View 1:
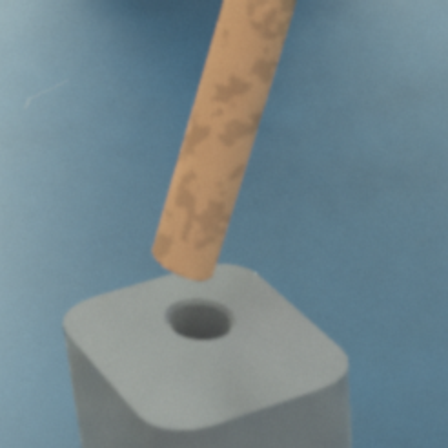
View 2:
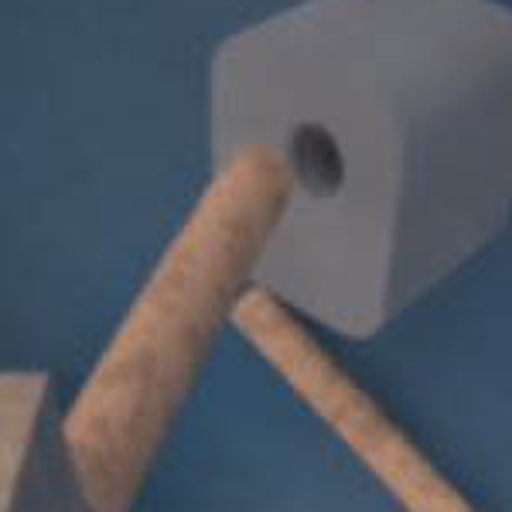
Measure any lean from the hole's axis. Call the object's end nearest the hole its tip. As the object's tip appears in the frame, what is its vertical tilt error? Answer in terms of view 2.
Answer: Tip tilted up

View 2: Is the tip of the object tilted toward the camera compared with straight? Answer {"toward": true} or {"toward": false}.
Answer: {"toward": false}

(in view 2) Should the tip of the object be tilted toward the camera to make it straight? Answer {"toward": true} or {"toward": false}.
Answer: {"toward": true}

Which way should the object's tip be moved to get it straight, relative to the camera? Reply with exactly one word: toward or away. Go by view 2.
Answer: toward

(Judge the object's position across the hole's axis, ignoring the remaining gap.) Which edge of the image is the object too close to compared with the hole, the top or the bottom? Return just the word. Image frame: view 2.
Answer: top

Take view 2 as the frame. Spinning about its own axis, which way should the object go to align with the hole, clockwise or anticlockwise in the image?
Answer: It should go clockwise.

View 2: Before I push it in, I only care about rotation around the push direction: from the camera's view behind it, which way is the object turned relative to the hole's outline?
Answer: Counterclockwise
